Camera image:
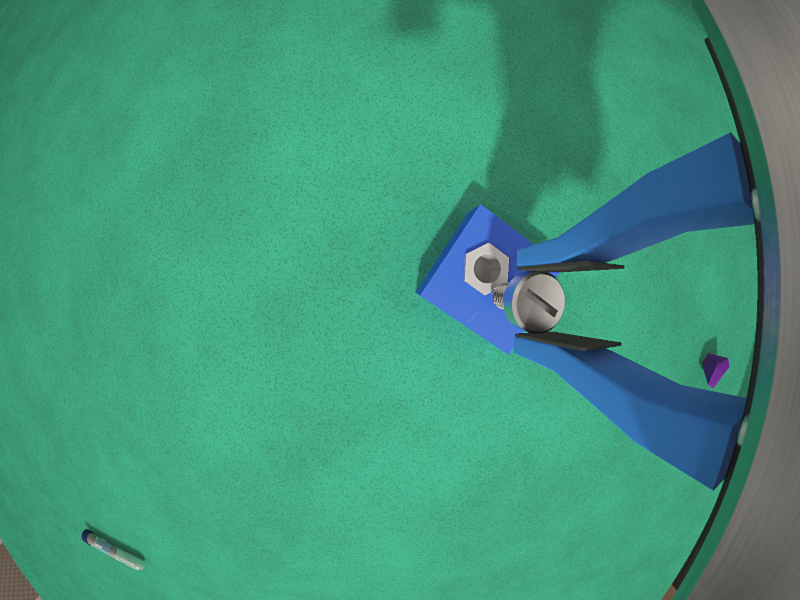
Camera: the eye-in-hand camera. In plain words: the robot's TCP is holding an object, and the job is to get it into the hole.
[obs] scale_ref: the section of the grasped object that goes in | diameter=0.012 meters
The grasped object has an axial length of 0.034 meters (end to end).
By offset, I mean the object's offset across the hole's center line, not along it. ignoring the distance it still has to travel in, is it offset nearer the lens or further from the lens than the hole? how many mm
further from the lens, 8.1 mm
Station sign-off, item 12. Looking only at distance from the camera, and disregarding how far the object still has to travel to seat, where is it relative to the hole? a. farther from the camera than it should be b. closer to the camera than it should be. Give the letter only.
a
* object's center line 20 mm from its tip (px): (523, 299)
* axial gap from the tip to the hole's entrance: 2.9 mm
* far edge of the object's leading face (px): (514, 297)
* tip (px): (503, 296)
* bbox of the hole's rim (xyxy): [473, 254, 500, 283]
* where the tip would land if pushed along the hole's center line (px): (501, 295)
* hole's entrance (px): (487, 268)
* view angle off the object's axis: 24 deg
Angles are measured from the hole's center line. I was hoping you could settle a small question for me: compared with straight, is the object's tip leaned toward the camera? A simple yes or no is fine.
Yes
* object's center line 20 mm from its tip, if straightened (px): (521, 299)
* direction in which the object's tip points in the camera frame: [-0.11, -0.05, 0.99]
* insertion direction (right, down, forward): [-0.06, -0.05, 1.00]
